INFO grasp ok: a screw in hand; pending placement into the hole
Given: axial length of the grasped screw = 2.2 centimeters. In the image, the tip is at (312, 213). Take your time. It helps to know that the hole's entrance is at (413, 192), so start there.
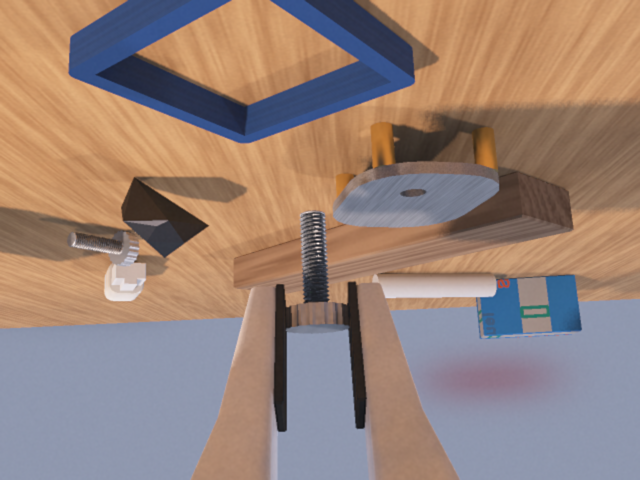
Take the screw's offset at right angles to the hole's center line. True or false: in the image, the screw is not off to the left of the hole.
False

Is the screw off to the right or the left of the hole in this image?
The left

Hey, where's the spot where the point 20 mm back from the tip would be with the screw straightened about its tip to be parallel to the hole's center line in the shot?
(316, 319)

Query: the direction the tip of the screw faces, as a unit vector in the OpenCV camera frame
[-0.05, -0.96, 0.27]

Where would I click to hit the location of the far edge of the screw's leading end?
(313, 217)

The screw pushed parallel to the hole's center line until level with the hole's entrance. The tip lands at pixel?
(310, 157)

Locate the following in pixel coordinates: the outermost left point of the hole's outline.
(400, 193)

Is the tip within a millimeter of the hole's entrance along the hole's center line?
No

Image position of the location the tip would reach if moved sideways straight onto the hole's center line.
(416, 240)

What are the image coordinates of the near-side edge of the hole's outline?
(413, 188)

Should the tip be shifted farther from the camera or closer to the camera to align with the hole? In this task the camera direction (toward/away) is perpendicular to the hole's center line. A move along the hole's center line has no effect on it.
Farther

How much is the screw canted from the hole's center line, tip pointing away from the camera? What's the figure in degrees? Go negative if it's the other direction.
+2

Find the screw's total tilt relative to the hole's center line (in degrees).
2°
